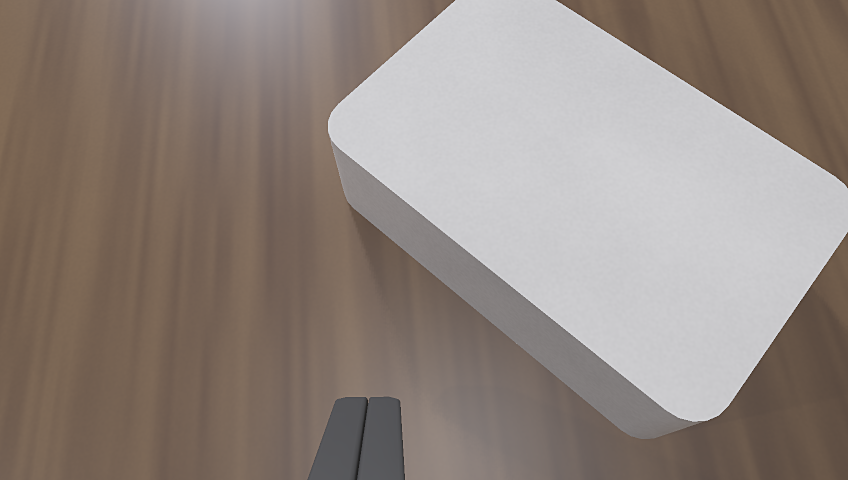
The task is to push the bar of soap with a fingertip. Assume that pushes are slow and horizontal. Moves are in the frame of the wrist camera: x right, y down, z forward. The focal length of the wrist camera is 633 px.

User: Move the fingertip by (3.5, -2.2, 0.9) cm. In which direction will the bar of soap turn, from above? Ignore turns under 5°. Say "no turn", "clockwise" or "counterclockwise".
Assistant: counterclockwise

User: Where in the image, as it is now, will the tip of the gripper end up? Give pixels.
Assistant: (565, 273)

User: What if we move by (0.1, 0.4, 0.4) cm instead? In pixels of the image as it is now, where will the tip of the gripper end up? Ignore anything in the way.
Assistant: (377, 421)
